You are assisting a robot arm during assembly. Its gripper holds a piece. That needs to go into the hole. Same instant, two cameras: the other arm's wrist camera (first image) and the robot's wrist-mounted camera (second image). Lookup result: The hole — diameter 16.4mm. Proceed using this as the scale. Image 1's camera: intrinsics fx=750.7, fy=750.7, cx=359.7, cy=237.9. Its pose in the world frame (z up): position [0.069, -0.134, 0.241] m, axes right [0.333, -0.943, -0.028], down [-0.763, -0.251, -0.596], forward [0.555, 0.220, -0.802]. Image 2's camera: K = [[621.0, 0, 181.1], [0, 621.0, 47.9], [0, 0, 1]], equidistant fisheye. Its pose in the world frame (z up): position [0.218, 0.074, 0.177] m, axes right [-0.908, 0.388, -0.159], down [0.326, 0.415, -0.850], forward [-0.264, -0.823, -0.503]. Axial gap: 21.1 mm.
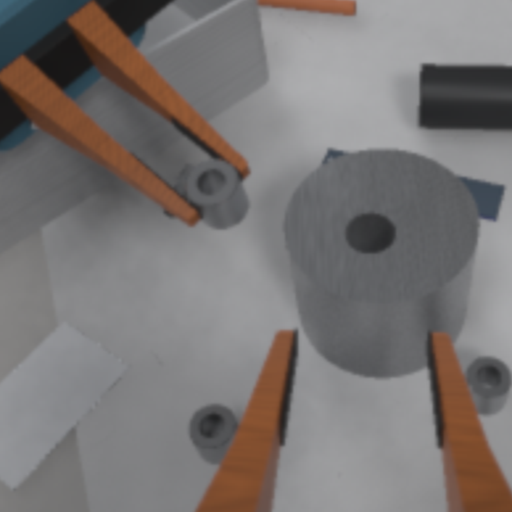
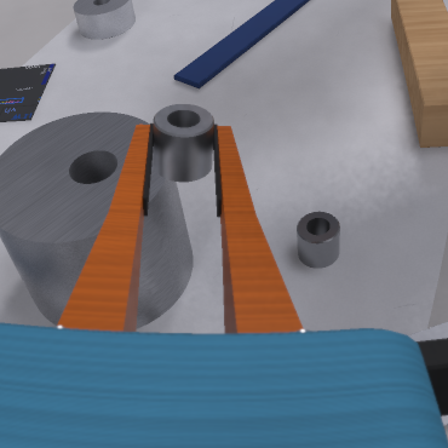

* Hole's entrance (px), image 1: [370, 232]
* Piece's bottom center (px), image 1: [223, 206]
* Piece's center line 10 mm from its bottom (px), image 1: [215, 189]
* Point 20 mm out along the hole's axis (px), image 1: [369, 192]
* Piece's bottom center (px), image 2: [183, 164]
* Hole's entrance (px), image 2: [93, 166]
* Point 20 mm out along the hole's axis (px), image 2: [77, 118]
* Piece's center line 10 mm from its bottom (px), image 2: [183, 132]
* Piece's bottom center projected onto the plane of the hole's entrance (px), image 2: [194, 219]
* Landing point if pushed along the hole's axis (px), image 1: [235, 248]
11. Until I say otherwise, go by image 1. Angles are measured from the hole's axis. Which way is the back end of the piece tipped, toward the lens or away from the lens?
Toward the lens
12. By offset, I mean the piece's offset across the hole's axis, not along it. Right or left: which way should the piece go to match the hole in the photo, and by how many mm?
Right, 43.1 mm
